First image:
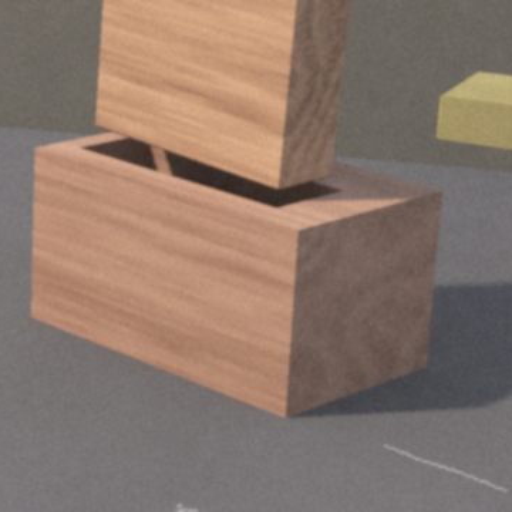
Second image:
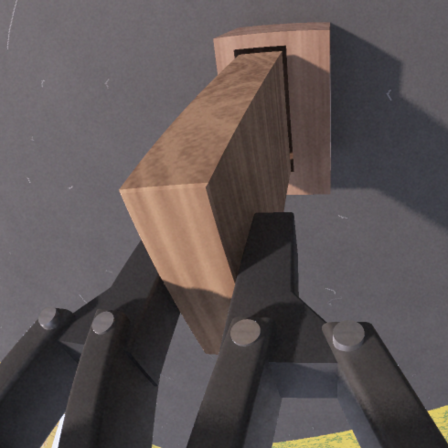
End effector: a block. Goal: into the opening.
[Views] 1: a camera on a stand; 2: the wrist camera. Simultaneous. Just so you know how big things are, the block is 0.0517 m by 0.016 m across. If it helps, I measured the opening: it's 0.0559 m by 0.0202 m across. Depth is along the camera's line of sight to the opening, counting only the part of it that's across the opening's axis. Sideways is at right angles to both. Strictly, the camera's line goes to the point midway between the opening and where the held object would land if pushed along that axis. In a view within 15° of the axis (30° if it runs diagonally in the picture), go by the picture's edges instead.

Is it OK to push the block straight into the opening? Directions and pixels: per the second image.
Yes. It's lined up and straight, so push it straight in.
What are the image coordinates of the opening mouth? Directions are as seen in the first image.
[207, 168]
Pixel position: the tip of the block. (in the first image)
[210, 151]
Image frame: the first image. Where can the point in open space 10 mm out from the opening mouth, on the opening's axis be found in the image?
[210, 121]
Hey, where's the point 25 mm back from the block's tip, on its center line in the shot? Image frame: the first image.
[220, 31]
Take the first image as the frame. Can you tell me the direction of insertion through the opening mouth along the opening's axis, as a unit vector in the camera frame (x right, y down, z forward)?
[-0.04, 0.94, 0.34]
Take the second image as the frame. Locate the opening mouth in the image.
[265, 113]
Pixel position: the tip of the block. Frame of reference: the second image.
[266, 115]
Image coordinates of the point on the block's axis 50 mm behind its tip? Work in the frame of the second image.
[238, 185]
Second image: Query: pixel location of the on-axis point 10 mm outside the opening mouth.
[260, 122]
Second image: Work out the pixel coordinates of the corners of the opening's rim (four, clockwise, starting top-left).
[233, 49], [286, 45], [294, 172], [249, 173]
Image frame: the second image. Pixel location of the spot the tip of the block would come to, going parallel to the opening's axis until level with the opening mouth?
[267, 112]
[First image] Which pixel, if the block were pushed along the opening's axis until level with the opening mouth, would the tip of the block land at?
[209, 167]
